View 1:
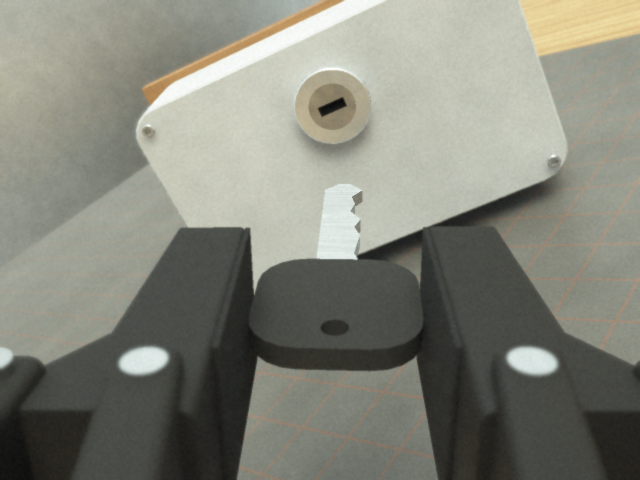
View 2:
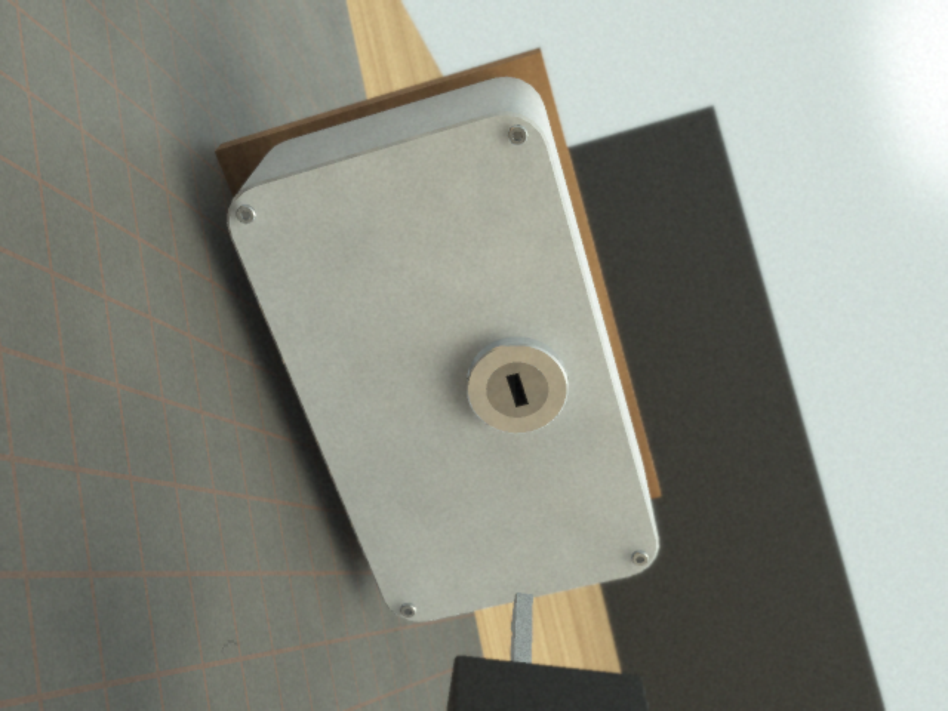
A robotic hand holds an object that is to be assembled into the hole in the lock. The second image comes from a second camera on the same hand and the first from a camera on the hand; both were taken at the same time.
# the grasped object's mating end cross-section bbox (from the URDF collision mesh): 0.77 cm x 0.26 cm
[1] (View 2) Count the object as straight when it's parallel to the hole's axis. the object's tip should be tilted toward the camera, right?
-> yes
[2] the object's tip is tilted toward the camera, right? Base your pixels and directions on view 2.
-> no
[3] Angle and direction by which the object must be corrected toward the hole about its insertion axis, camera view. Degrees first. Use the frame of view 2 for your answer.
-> 24° counterclockwise
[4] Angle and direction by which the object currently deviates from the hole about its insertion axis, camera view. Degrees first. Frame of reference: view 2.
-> 24° clockwise
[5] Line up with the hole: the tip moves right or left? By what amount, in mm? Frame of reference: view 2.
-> left, 0.3 mm
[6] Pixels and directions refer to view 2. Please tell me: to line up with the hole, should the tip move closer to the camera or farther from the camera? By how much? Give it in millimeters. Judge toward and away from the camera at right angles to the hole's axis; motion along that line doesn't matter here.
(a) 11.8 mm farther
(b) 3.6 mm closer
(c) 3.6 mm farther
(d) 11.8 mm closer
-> b
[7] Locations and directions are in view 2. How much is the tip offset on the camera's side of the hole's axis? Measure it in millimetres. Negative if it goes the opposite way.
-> -3.6
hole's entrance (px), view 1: (332, 107)
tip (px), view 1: (344, 190)
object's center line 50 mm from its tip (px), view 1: (335, 327)
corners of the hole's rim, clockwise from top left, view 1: (317, 108), (342, 96), (347, 105), (321, 117)
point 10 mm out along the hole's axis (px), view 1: (331, 116)
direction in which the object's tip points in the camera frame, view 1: [0.06, -0.46, 0.89]
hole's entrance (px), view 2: (517, 390)
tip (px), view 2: (521, 601)
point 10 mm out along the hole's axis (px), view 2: (517, 412)
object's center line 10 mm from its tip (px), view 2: (520, 640)
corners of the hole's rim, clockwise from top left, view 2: (505, 376), (518, 372), (528, 404), (515, 407)
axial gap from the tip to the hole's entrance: 68.2 mm
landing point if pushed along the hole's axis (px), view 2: (519, 404)
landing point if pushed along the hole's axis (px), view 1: (344, 103)
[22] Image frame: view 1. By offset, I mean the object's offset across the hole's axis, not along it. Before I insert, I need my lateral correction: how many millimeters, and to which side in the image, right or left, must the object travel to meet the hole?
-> 3.5 mm, left
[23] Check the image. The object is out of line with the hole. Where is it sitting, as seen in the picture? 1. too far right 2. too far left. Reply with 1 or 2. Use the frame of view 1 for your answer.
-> 1
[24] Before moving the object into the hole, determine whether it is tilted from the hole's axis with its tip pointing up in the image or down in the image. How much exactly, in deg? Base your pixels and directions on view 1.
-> up, 2 degrees
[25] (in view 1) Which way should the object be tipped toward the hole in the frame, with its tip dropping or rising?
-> dropping
